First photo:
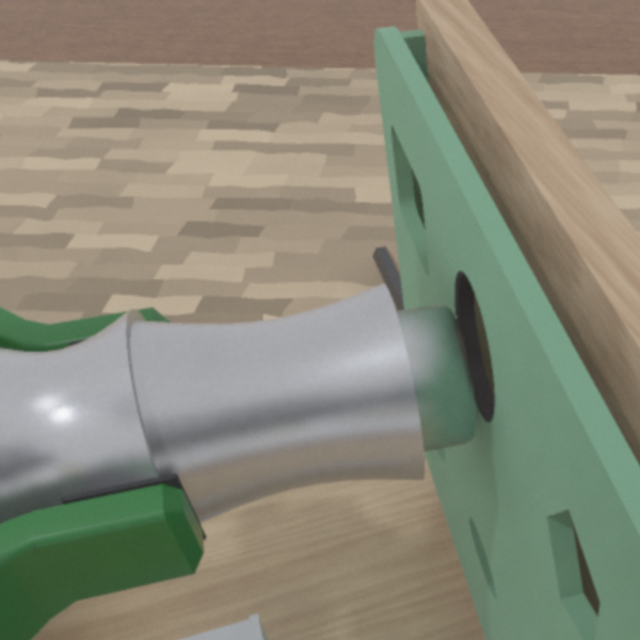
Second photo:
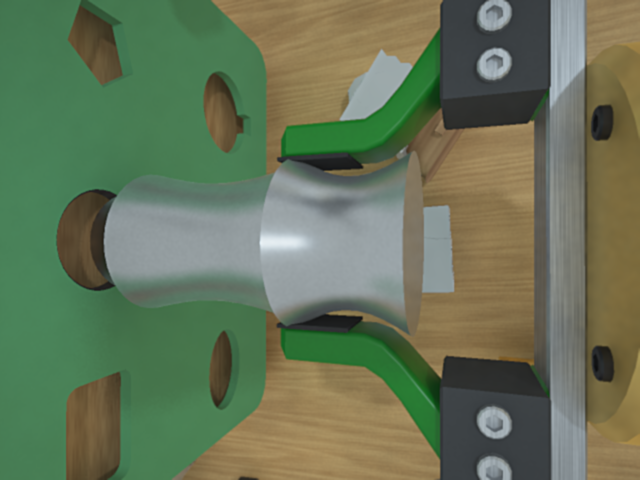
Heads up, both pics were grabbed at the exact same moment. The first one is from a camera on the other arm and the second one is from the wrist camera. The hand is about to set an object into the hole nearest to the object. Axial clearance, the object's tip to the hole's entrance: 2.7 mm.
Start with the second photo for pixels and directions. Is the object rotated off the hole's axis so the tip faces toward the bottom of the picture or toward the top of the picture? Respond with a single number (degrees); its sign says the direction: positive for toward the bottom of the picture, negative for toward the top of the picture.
0

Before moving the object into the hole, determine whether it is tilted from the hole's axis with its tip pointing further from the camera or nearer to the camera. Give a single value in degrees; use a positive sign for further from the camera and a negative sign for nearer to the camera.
1

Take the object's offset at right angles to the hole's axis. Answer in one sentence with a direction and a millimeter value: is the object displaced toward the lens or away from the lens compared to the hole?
It is displaced 5 mm away from the lens.

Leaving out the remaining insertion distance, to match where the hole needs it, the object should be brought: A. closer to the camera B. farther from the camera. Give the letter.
A

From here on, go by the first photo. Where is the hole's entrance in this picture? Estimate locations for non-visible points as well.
(473, 348)

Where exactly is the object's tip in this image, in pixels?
(458, 374)

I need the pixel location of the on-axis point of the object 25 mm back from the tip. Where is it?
(306, 401)

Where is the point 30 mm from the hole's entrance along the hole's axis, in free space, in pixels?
(285, 384)

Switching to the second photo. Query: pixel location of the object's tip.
(126, 241)

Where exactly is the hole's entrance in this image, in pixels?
(102, 240)

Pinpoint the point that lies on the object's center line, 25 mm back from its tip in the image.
(212, 241)

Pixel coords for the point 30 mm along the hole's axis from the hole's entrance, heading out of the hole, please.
(210, 240)

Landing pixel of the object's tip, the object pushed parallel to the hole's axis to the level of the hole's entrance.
(118, 241)

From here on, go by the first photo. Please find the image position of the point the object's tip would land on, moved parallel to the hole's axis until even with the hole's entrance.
(474, 371)

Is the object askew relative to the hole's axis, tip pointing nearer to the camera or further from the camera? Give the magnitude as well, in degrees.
0°

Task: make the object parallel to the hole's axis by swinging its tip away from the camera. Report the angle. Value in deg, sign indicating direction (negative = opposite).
0
